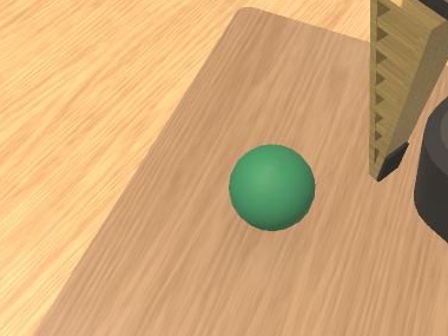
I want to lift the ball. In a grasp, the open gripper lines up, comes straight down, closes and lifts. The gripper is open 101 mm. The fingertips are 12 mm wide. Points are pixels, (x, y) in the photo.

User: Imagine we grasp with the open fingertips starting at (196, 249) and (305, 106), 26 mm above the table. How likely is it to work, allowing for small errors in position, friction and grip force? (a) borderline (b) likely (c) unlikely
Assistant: a
